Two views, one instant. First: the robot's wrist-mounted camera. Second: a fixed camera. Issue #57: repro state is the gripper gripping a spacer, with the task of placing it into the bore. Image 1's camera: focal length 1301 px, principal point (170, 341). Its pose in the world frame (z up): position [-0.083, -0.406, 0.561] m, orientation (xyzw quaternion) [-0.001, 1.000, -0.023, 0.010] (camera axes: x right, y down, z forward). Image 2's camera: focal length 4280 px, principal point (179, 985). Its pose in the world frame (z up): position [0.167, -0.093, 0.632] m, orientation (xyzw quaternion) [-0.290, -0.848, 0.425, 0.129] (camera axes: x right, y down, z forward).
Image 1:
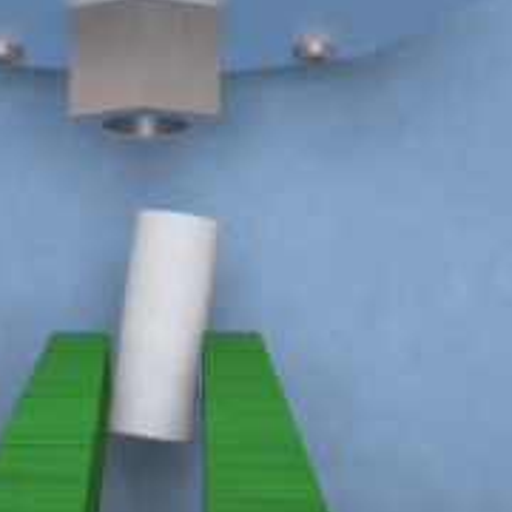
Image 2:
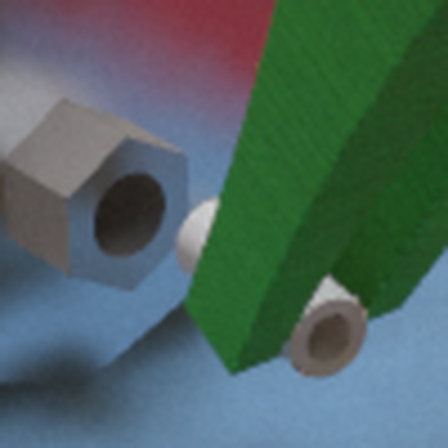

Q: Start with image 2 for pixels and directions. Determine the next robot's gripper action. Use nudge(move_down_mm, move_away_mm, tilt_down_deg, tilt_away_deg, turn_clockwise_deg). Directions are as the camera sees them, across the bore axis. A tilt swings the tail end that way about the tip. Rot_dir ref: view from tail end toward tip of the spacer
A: nudge(2.4, -2.7, -6, 5, 0)
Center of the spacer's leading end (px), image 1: (178, 218)
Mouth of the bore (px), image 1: (145, 125)
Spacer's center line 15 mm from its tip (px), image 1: (159, 351)
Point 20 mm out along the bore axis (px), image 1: (145, 303)
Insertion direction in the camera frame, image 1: [0.00, -1.00, 0.05]
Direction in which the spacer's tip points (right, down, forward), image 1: [0.14, -0.99, 0.02]
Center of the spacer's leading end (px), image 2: (214, 239)
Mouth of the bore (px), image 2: (129, 215)
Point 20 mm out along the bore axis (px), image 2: (241, 282)
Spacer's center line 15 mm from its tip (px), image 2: (284, 299)
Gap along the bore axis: 10 mm
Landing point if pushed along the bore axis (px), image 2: (156, 205)
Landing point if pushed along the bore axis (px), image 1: (178, 125)
